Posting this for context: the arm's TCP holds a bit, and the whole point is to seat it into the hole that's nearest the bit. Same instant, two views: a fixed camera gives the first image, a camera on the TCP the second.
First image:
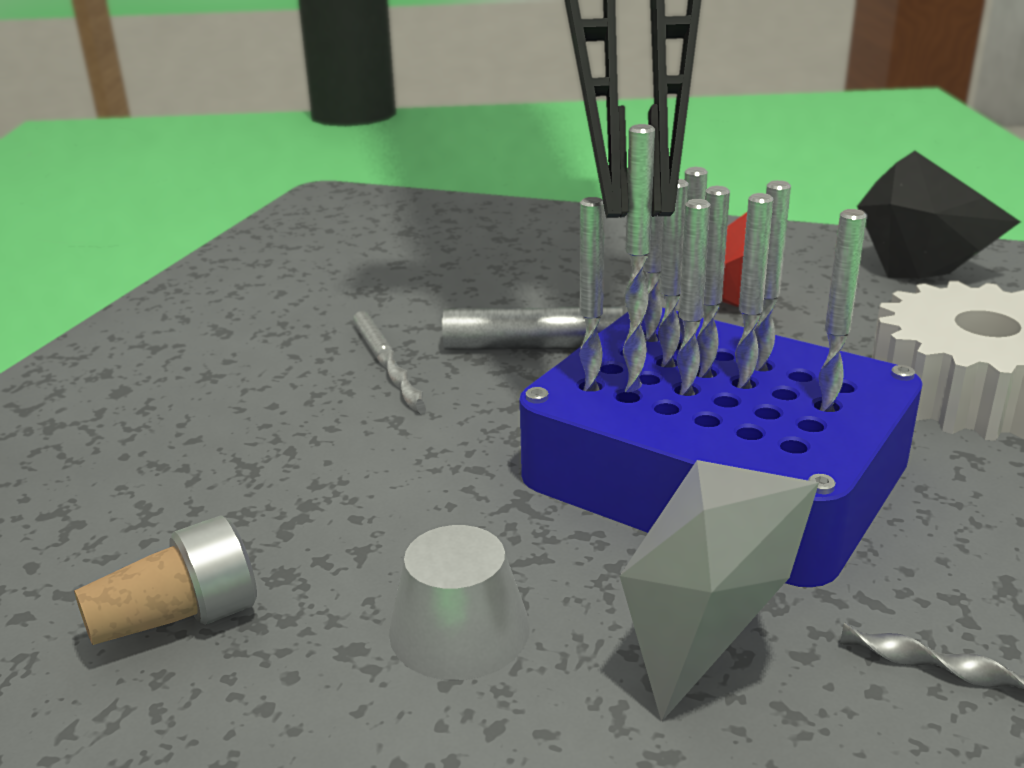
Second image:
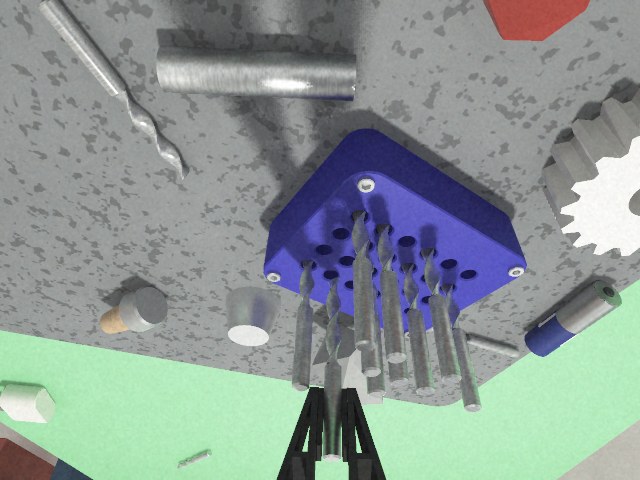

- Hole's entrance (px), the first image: (627, 395)
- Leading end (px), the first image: (633, 387)
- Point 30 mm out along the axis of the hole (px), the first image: (631, 280)
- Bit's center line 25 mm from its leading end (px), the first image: (636, 291)
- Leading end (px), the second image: (334, 280)
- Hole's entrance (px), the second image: (330, 276)
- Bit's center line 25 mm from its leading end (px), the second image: (333, 339)
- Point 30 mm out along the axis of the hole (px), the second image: (329, 346)
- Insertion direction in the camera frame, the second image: [0.03, -0.74, 0.68]
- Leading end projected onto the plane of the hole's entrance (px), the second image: (334, 276)
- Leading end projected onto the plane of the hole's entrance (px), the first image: (633, 395)
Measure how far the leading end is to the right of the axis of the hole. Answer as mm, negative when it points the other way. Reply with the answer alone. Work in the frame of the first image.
1.2
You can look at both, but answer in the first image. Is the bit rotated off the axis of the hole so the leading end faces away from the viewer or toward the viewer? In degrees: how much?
0 degrees
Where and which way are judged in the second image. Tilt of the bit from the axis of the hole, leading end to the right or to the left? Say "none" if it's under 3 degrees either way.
none
